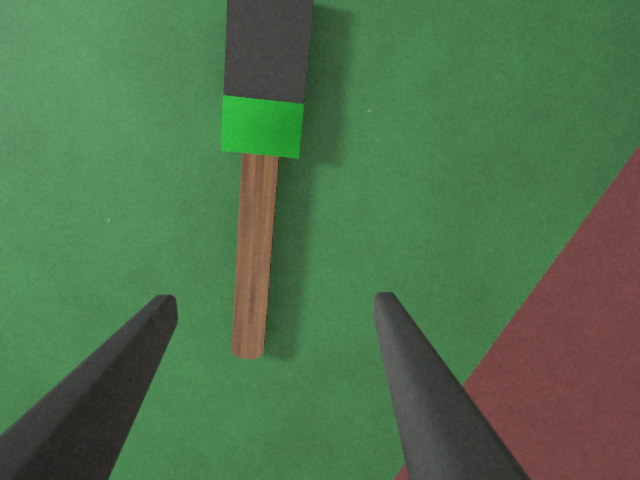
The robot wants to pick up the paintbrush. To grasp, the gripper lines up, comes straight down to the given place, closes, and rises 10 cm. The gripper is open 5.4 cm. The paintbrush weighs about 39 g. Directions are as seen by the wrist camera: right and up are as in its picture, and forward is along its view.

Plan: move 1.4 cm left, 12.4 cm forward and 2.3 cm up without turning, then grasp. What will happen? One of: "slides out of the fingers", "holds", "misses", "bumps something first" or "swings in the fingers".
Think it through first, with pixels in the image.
Open fingertips: (219, 231) and (321, 230)
Their height above the table: 0.7 cm
Way in: clear.
The fingers overlap it by 0.5 cm from their tips.
Width at the pads: 1.8 cm
Once gripped, the pads press on it head-on.
Weight: about 39 g
Center of mass: (260, 165), 3.5 cm horizontally from the middle of where it's gripped
The pads can hold that.
Answer: holds

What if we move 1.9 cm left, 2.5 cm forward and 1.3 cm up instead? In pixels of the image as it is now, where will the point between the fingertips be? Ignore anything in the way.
(224, 256)

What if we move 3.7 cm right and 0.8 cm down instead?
(411, 336)

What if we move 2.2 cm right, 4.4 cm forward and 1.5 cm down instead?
(346, 331)

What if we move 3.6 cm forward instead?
(285, 293)

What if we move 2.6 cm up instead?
(275, 212)

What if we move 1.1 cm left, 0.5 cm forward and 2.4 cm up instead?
(238, 222)

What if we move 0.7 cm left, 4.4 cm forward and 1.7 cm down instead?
(268, 337)

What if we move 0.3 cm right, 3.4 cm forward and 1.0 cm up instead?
(293, 265)
